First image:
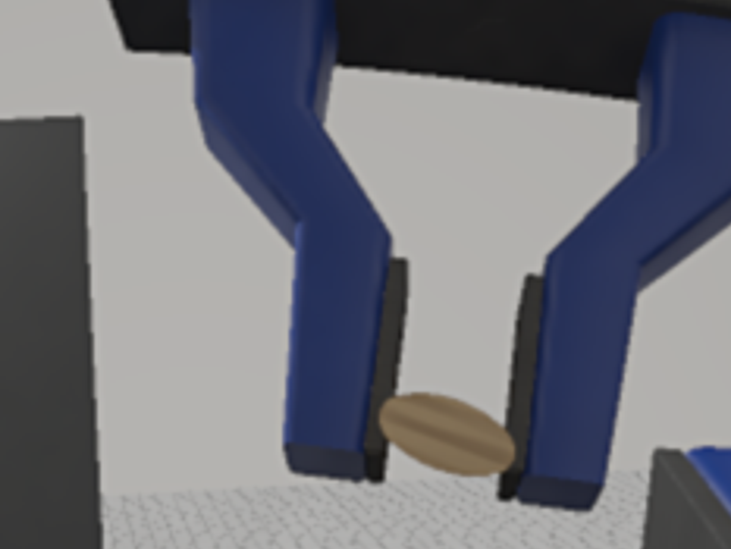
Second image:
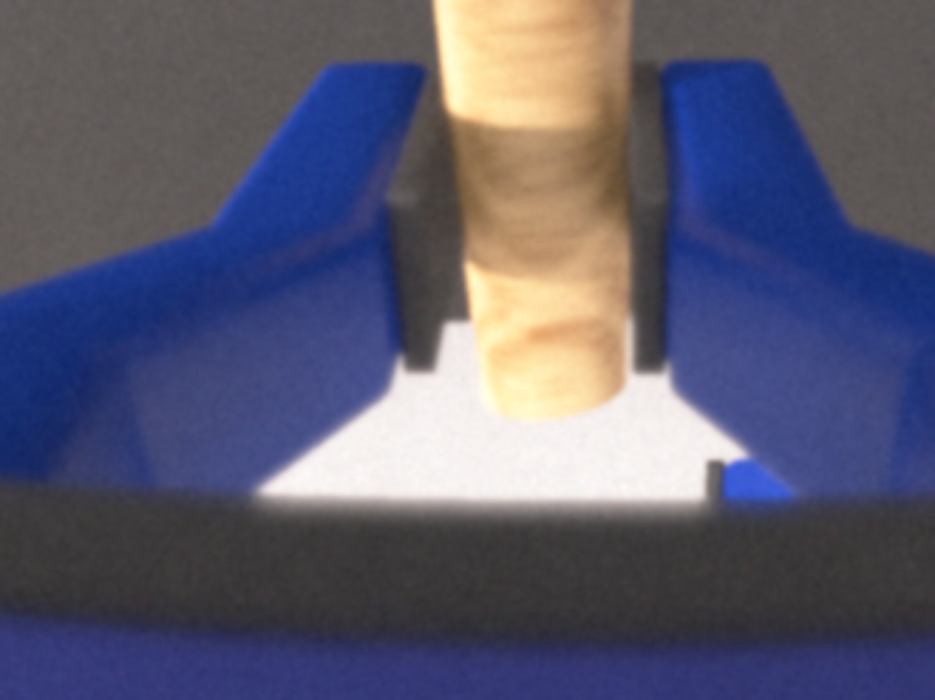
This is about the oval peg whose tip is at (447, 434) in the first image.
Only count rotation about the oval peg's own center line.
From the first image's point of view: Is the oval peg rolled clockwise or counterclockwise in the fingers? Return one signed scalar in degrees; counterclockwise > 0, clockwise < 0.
-13
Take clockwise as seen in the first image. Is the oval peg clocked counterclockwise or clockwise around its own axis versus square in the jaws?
Clockwise
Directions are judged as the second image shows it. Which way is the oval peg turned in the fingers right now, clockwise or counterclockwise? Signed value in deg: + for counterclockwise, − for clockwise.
13
